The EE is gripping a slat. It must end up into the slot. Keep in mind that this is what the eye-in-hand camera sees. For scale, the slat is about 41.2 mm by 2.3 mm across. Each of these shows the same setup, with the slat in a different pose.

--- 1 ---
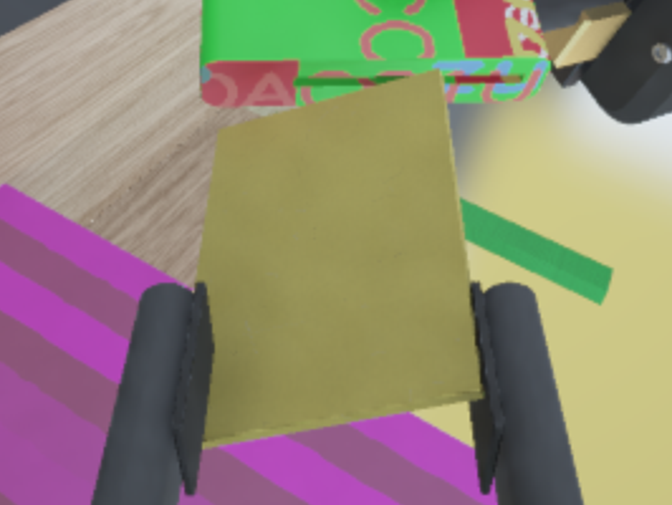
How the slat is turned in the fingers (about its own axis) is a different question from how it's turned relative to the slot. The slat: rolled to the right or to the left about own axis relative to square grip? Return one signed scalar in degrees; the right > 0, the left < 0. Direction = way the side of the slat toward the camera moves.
-22.0
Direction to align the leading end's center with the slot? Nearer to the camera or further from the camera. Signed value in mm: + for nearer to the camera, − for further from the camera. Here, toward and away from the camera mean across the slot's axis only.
-2.3

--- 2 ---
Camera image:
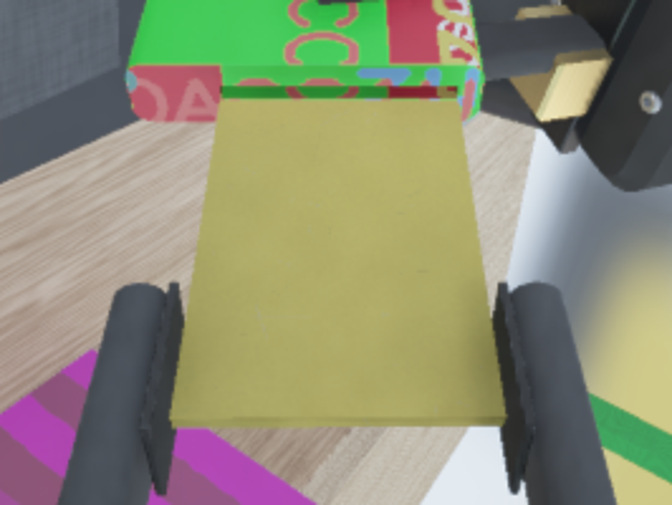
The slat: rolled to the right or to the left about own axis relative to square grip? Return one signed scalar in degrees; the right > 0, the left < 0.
0.0
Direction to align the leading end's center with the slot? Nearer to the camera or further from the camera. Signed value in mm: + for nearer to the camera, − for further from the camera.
0.0

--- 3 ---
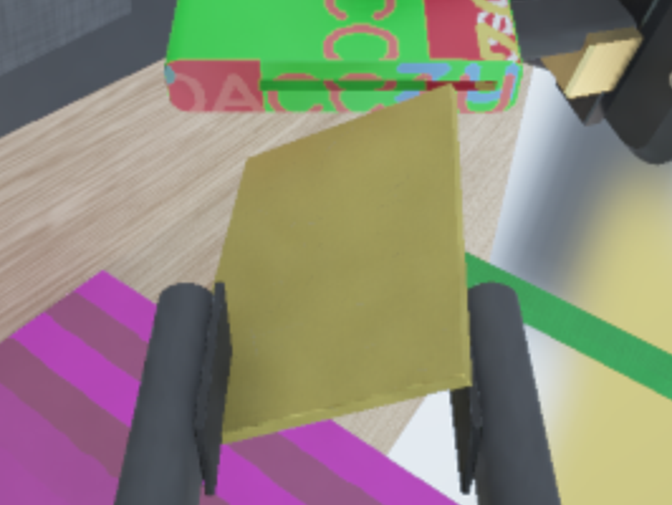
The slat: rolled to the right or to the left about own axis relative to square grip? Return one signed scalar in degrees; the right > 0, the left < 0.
-29.1
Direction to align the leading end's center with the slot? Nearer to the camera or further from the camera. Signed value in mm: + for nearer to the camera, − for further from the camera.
5.9

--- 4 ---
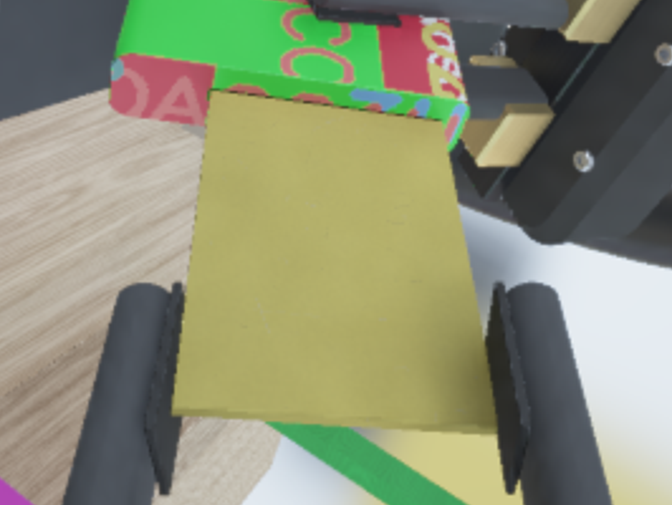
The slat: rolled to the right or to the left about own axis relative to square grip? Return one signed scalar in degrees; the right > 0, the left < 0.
13.0
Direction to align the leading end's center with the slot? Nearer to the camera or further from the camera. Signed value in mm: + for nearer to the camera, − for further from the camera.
-0.1

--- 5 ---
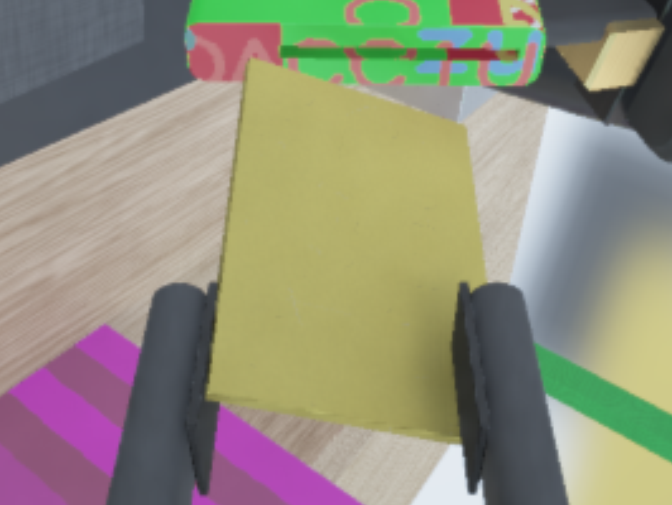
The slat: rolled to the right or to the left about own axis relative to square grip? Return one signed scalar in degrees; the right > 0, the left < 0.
24.9
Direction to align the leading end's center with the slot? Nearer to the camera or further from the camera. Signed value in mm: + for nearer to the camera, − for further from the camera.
4.1

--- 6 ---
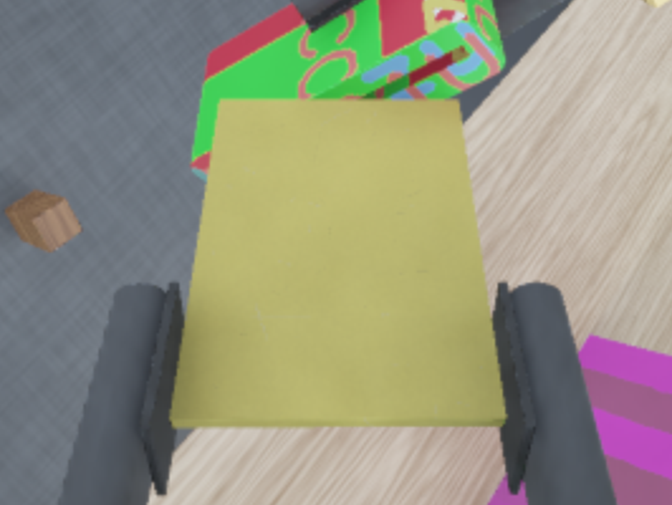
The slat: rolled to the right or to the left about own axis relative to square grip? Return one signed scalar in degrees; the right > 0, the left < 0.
0.0
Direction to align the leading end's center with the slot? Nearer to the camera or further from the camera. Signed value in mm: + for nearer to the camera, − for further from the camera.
-0.7
